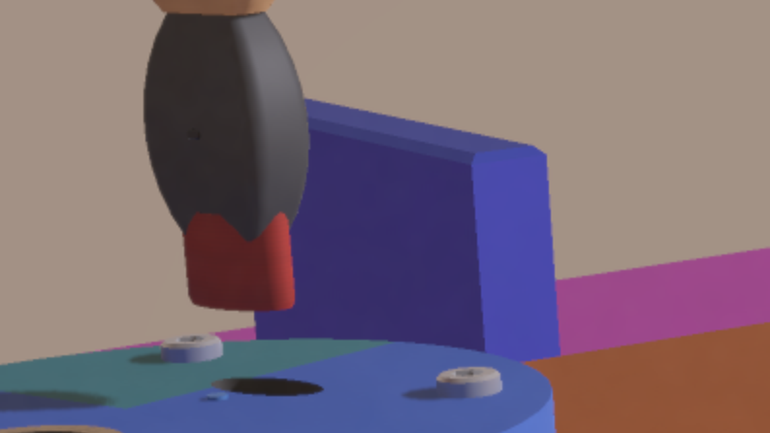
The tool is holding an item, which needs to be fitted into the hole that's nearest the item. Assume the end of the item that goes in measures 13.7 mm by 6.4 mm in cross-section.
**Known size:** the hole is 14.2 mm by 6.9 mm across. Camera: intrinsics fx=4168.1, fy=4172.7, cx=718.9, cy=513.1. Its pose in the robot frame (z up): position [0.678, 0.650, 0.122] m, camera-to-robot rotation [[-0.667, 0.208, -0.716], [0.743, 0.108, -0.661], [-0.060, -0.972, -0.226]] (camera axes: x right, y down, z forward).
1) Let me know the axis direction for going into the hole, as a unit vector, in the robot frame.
[0.00, 0.00, -1.00]
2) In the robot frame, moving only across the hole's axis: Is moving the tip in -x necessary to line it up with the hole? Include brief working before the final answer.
Move right ≈ 1.7 mm, along [-0.75, 0.66, 0.00]
Move away from the camera ≈ 2.2 mm, along [-0.66, -0.75, 0.00]
x: 1.7 × -0.75 + 2.2 × -0.66 = -2.7 mm
=> Yes
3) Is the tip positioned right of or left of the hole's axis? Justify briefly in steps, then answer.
Tip at (242, 303), hole at (266, 386)
Gap along the axis ≈ 8.6 mm
Pushed straight in, it lands at (249, 392)
Its miss has a component of 17.5 px left
Scale that way ≈ 10.5 px/mm
Offset = 17.5 / 10.5 = 1.7 mm
=> Left
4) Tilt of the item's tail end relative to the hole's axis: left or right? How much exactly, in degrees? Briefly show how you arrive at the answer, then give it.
Tip at (242, 303)
20 mm back along its center line: (222, 94)
If it were straight, that would be at (223, 94)
The difference has a component of 1.0 px left
At about 10.71 px/mm, that's 1.0 / 10.71 = 0.1 mm
Its tail end leans asin(0.1 / 20) = 0° that way
=> 0 degrees
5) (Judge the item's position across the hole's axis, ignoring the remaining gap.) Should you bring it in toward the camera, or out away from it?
Out away from it
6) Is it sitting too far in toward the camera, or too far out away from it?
Too far in toward the camera
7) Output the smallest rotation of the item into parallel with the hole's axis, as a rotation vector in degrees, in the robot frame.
[0, 0, 0]
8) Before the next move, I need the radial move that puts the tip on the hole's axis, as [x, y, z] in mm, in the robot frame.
[-2.7, -0.6, 0.0]
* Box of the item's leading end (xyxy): [191, 296, 292, 311]
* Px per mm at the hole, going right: 10.5
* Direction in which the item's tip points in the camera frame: [0.06, 0.97, 0.23]
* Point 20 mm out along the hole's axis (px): (249, 180)
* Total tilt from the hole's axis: 0 degrees
